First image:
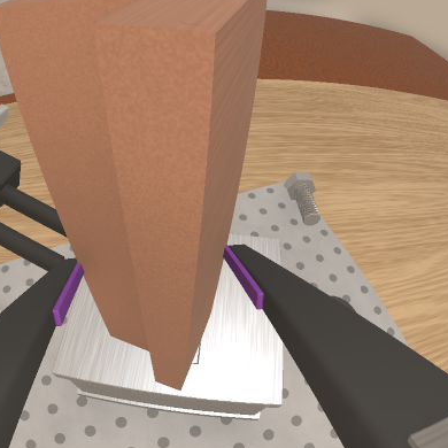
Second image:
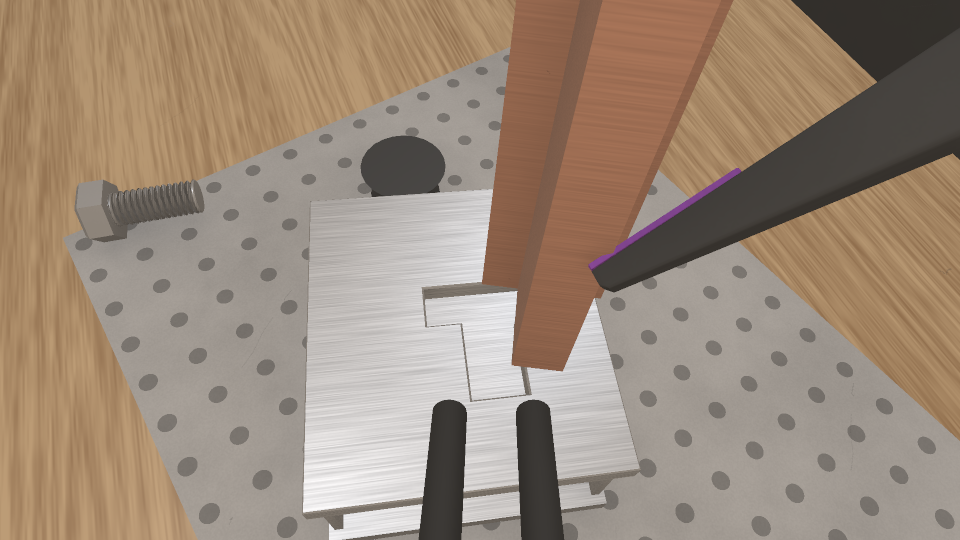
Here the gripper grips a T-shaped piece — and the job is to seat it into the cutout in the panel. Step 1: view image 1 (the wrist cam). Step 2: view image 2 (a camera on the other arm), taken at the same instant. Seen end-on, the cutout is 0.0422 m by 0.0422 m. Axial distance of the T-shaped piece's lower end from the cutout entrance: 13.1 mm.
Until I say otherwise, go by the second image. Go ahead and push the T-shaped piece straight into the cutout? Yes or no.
No. Twist the T-shaped piece 13° anticlockwise, as seen from its tail end. Move the T-shaped piece 13.9 mm to the left and 5.7 mm toward the viewer. Then slide it straight in.
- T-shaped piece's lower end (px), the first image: (156,336)
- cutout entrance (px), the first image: (160,318)
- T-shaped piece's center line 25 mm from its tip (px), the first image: (153,314)
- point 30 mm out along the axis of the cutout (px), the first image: (158,290)
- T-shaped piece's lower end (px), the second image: (540,312)
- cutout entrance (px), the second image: (491,336)
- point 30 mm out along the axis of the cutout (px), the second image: (498,291)
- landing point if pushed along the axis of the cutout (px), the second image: (535,330)
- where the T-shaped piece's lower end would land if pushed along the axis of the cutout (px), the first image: (157,346)
